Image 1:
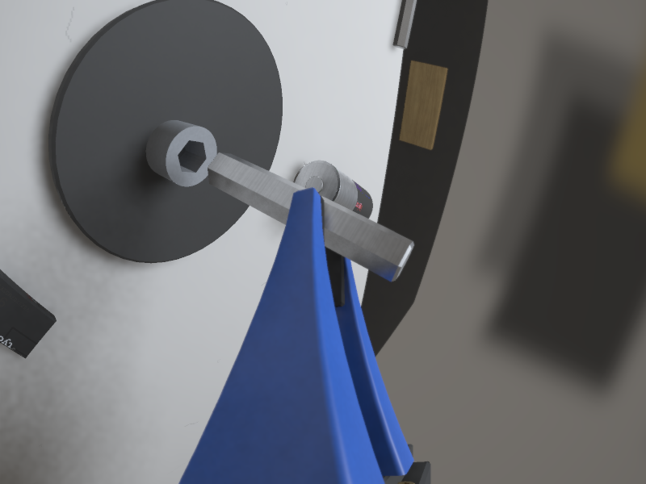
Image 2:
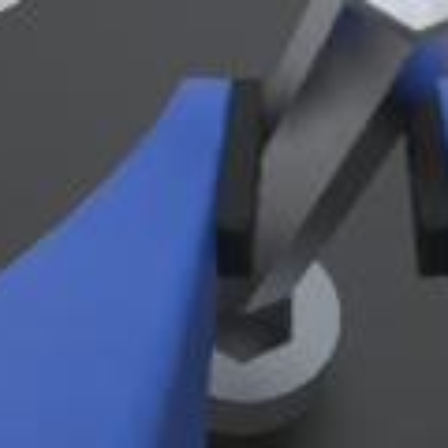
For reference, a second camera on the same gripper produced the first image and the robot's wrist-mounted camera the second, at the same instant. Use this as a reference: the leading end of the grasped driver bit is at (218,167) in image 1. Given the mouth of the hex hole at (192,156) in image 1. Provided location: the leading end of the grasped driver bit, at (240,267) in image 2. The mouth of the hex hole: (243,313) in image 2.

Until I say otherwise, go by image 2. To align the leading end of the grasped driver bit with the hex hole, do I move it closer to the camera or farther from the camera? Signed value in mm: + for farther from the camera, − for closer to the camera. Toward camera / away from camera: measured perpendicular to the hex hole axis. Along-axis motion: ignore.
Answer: 0.4
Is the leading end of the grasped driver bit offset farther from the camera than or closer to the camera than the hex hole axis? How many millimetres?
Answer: Closer, 0.4 mm
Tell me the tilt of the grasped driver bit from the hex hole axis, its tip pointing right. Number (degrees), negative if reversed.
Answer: -9.3
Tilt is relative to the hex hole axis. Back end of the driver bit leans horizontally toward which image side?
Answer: Right
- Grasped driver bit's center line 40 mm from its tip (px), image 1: (361,240)
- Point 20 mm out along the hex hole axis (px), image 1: (239,175)
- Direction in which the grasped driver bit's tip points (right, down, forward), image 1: [-0.84, -0.45, 0.29]
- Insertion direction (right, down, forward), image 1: [-0.81, -0.39, 0.44]
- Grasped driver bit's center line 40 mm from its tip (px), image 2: (369,50)
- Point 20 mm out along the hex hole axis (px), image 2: (253,234)
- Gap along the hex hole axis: 13.0 mm
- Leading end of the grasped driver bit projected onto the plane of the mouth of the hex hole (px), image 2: (234,316)
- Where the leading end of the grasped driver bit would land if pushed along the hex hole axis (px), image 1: (190,156)
